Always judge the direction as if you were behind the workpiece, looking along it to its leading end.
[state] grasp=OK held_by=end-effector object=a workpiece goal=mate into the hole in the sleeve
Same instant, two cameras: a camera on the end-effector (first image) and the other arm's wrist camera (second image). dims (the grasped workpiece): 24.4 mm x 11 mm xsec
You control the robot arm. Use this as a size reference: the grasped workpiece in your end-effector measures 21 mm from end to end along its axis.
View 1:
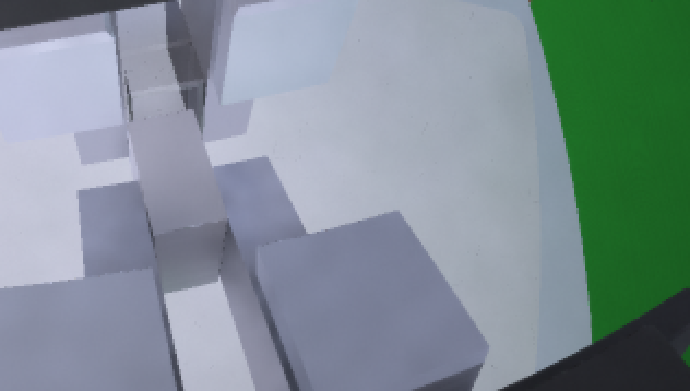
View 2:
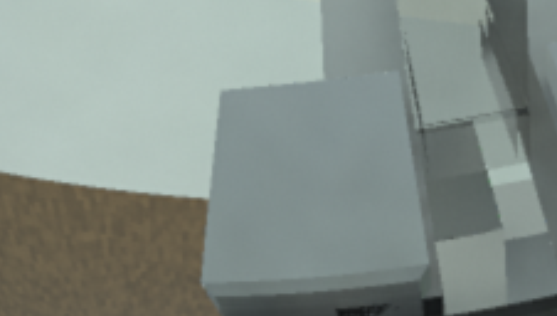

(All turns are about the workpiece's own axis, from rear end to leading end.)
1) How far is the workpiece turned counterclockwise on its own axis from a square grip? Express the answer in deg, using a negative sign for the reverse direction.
0
